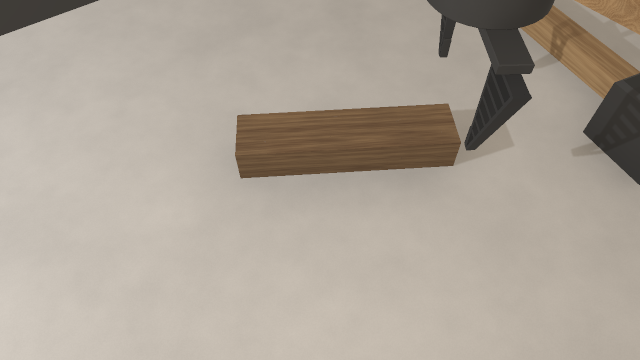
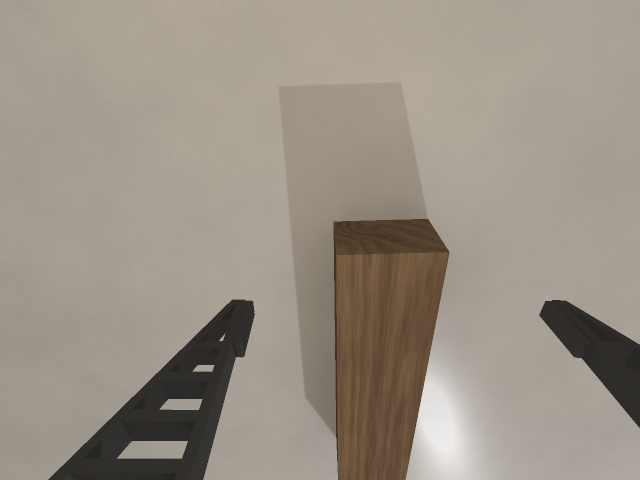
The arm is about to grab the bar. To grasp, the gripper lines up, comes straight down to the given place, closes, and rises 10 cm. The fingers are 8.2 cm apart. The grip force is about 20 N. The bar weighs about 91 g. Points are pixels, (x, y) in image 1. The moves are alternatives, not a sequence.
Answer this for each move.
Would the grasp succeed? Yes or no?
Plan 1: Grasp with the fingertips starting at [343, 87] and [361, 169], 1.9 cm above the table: Yes
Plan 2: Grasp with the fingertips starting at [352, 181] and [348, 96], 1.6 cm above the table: Yes
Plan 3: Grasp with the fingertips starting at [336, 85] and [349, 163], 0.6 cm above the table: No
